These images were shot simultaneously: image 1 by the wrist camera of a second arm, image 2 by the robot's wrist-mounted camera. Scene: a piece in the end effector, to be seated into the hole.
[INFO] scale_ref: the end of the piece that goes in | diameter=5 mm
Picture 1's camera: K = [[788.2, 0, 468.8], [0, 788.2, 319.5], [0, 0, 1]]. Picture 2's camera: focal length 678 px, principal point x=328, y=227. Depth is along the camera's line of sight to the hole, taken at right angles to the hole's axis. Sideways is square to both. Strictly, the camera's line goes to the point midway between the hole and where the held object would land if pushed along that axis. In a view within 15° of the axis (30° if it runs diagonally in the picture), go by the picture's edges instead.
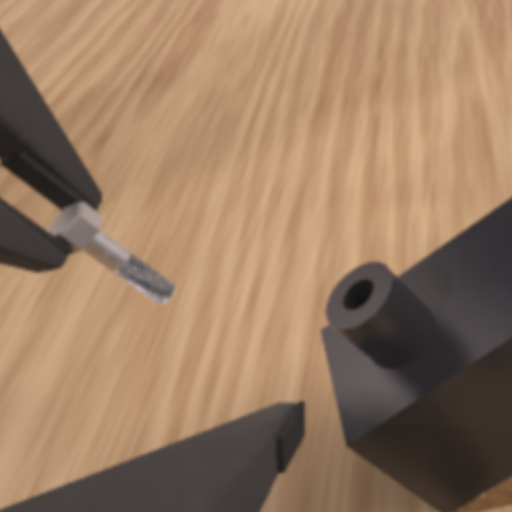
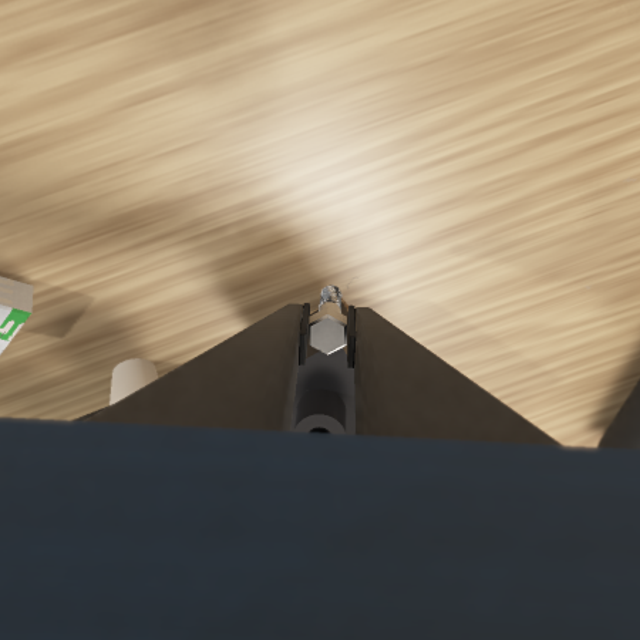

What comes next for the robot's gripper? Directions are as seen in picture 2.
Move the piece 1 mm left and 43 mm to the far side. Then slide it straight in.
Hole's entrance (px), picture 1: x=358, y=294
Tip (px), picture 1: x=166, y=294
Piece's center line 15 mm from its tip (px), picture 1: x=103, y=248
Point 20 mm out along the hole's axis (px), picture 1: x=280, y=221
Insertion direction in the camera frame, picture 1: [0.50, 0.54, 0.68]
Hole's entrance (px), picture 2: x=319, y=438
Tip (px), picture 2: x=331, y=294
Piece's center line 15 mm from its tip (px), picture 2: x=329, y=319
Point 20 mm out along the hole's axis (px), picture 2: x=316, y=485
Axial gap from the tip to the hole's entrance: 8 mm
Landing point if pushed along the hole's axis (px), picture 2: x=332, y=283
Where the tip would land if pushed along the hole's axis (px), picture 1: x=195, y=315
